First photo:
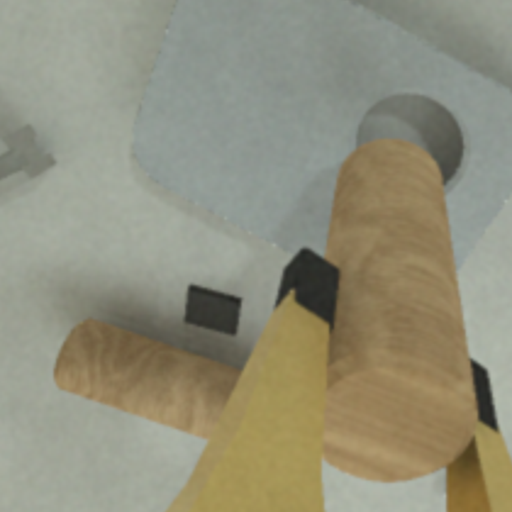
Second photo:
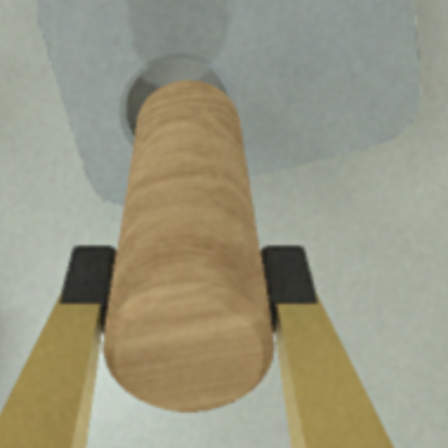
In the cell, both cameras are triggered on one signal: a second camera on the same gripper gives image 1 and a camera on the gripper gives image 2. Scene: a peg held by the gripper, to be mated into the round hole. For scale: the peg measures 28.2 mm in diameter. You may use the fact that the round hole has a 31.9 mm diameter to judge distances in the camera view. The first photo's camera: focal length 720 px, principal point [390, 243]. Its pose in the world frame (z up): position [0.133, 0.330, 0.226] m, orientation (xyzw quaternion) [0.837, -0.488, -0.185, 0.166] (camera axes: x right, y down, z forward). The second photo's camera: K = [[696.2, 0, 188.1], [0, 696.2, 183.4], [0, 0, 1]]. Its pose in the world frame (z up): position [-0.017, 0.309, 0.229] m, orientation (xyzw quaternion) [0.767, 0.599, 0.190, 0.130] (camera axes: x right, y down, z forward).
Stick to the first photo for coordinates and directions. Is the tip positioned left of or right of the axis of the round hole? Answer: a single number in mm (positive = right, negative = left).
-1.4
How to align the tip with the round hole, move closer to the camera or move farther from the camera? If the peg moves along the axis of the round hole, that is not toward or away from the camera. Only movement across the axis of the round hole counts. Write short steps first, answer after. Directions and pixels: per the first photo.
The first photo: tip at [389, 185], round hole at [408, 148]
The second photo: tip at [188, 125], round hole at [178, 111]
Let g be the gap along the axis, d the offset away from the first photo's camera, and s the offset to the right in the first photo
s ≈ -1.4 mm
In the first photo it looks 10.9 mm out along the axis: 0.36 g + 0.93 d + 0.01 s = 10.9
In the second photo it looks 4.8 mm out along the axis: 0.35 g - 0.94 d + 0.03 s = 4.8
Solving: g = 22.2 mm, d = 3.1 mm
Final answer: Closer
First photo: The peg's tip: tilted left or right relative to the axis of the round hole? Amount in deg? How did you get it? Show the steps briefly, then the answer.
Tip at [389, 185]
50 mm back along its center line: [389, 288]
If it were straight, that would be at [353, 279]
The difference has a component of 36.8 px right
At about 4.87 px/mm, that's 36.8 / 4.87 = 7.6 mm
Its tail end leans asin(7.6 / 50) = 9° that way, so its tip points left
Final answer: 9° left
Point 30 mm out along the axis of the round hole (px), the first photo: [393, 188]
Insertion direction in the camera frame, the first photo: [0.15, -0.46, 0.88]
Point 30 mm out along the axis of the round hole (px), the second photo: [192, 148]
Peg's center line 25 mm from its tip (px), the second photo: [188, 169]
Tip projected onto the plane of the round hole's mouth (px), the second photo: [178, 100]
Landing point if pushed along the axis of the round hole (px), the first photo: [400, 156]
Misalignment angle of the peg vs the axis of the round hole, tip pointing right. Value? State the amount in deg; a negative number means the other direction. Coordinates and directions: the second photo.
+9
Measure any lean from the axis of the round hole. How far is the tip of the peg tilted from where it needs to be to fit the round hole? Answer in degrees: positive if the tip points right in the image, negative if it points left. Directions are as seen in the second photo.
+9°
